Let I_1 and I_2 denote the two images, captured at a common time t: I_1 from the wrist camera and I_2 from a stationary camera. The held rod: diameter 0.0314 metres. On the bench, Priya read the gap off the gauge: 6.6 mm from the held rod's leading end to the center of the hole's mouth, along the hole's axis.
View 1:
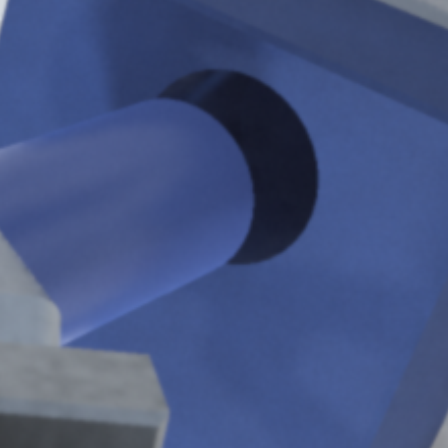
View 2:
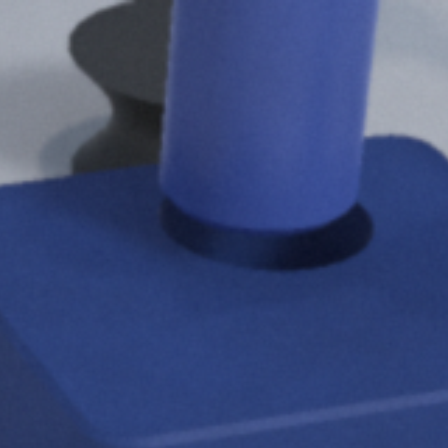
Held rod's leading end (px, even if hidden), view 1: (176, 185)
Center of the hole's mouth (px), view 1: (223, 168)
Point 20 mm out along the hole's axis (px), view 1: (158, 195)
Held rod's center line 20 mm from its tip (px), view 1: (109, 213)
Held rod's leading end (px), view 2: (257, 196)
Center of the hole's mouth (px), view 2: (266, 220)
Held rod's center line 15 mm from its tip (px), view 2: (265, 107)
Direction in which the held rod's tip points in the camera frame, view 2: [-0.05, 0.76, 0.64]
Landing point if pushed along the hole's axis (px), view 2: (253, 234)
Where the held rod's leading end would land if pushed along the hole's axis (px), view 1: (197, 176)

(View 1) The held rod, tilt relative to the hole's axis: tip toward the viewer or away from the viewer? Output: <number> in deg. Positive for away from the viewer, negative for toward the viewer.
0.0

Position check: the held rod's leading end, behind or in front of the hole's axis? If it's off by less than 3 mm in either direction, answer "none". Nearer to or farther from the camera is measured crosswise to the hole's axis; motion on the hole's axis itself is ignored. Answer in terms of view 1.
Behind
